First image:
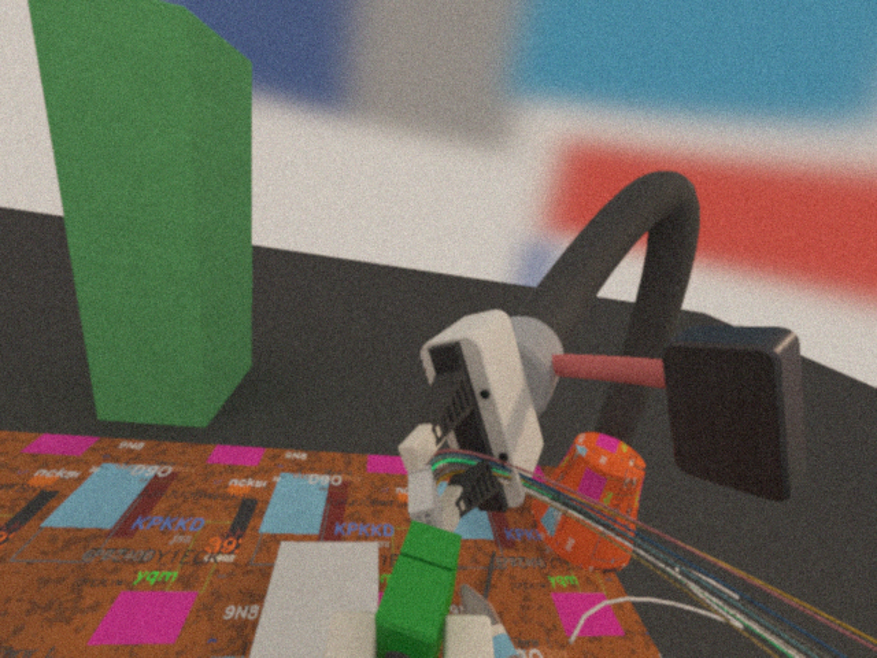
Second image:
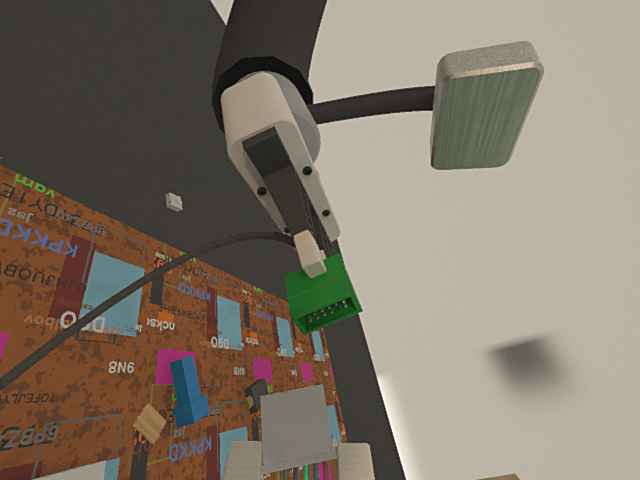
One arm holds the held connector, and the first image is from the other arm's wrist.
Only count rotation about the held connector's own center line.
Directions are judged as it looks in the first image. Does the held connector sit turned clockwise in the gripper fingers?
yes
